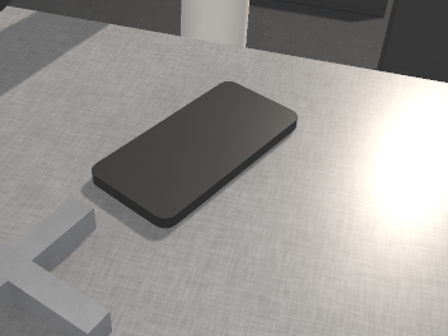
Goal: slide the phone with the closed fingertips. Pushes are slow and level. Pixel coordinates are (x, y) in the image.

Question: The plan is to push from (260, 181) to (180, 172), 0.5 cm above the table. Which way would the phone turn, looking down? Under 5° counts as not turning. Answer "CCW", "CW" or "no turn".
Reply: CW
